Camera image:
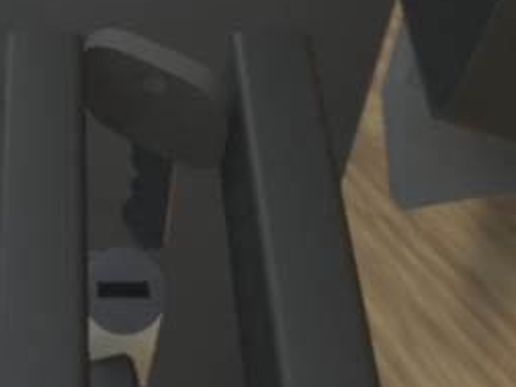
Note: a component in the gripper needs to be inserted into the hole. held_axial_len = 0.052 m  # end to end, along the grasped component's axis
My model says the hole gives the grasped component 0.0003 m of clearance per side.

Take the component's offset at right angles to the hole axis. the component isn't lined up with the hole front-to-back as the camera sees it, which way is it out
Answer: back, away from the camera
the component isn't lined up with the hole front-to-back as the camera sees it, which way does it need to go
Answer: forward, toward the camera
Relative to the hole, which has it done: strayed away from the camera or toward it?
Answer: away
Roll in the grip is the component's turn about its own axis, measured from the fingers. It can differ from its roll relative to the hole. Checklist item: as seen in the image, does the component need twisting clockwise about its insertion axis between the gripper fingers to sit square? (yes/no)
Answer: No
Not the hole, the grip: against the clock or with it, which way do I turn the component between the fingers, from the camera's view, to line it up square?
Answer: against
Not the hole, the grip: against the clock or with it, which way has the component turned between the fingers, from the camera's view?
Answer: with
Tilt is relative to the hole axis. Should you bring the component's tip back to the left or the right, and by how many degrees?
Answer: The left, 2°
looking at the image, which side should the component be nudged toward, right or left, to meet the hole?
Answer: left
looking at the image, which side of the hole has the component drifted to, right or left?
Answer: right
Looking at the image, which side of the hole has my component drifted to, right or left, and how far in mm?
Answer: Right, 1.7 mm
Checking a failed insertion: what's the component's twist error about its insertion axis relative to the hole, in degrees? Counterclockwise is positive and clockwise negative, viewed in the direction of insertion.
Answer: -29°
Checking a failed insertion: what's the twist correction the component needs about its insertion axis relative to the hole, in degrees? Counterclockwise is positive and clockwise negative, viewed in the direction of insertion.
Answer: 29°
